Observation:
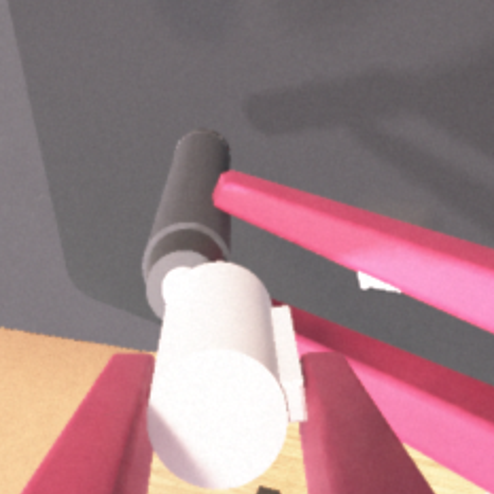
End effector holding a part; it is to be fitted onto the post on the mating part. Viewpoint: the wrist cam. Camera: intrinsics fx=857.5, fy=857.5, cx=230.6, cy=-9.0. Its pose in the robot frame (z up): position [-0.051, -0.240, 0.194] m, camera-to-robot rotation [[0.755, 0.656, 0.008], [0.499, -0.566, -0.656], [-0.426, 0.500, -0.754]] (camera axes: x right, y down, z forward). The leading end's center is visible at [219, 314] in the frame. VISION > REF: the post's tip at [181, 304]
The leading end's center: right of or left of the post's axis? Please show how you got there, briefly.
Leading end at [219, 314], post at [181, 304]
Gap along the axis ≈ 1.8 mm
Pushed straight on, it lands at [219, 310]
Its miss has a component of 38.3 px right
Scale that way ≈ 6.7 px/mm
Offset = 38.3 / 6.7 = 5.7 mm
Answer: Right
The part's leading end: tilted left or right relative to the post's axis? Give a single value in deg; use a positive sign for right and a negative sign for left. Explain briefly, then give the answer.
Leading end at [219, 314]
30 mm back along its center line: [217, 417]
If it were straight, that would be at [217, 417]
The difference has a component of 0.0 px right
At about 8.9 px/mm, that's 0.0 / 8.9 = 0.0 mm
Its back end leans asin(0.0 / 30) = 0° that way
Answer: 0
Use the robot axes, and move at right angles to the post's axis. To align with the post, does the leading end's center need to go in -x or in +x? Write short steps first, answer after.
Move right ≈ -5.7 mm, along [0.81, 0.45, -0.39]
Move away from the camera ≈ -0.4 mm, along [0.59, -0.61, 0.53]
x: -5.7 × 0.81 + -0.4 × 0.59 = -4.9 mm
Answer: -x
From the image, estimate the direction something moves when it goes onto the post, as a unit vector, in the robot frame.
[0.00, -0.65, -0.76]
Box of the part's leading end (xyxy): [166, 261, 272, 367]
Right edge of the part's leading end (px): [272, 319]
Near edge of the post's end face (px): [182, 290]
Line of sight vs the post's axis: 21 degrees
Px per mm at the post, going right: 6.7
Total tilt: 0 degrees
